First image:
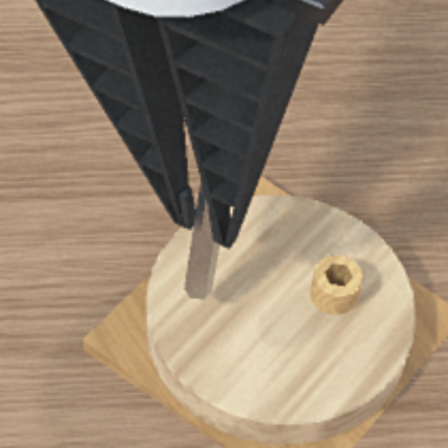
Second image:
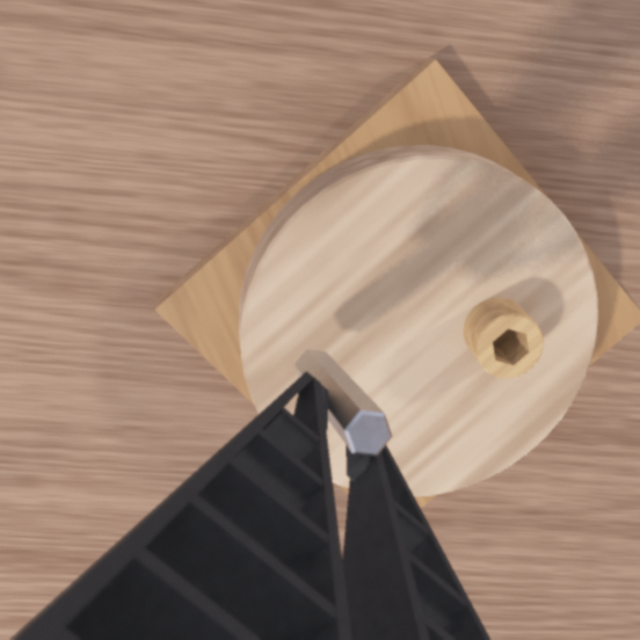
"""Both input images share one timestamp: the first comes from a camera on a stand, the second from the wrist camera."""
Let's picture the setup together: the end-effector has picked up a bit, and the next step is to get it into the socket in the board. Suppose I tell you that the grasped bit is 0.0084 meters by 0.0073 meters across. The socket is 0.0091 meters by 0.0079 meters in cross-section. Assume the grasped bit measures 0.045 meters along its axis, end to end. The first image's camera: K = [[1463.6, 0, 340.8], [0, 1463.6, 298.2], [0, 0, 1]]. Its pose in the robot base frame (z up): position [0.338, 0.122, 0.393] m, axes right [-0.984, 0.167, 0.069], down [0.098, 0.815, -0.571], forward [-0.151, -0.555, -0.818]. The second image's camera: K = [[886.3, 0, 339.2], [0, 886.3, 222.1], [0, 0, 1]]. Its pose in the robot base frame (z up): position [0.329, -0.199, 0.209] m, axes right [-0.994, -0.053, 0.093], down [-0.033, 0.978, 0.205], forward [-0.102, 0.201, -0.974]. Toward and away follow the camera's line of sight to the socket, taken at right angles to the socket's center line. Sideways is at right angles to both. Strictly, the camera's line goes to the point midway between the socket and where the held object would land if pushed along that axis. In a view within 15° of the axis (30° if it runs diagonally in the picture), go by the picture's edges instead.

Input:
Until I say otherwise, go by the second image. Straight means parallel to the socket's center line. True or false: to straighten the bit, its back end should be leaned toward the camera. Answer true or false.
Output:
false
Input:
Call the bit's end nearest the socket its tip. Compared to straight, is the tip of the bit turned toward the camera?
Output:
No
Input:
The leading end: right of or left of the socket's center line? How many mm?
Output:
39.6 mm left
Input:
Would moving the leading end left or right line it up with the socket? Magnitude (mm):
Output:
39.6 mm right
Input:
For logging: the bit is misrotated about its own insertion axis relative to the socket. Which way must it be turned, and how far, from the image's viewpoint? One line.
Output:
clockwise 6 degrees
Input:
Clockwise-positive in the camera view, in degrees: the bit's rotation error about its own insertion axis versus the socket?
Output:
-6°
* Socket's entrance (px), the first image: (338, 274)
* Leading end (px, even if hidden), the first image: (197, 291)
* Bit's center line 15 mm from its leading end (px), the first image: (203, 256)
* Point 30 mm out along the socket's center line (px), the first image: (351, 218)
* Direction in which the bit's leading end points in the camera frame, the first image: [-0.18, 0.67, 0.72]
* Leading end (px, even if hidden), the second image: (312, 366)
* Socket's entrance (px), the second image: (510, 347)
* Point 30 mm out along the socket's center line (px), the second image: (562, 409)
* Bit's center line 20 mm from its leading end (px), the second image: (334, 392)
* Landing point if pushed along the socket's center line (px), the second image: (311, 362)
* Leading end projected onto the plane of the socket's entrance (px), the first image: (197, 294)
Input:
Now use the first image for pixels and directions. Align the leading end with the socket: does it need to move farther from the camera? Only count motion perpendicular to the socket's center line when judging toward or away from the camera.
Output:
Yes
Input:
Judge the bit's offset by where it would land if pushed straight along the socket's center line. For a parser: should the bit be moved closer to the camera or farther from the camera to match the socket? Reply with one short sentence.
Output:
It should be moved farther from the camera.
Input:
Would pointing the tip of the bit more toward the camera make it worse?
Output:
Yes
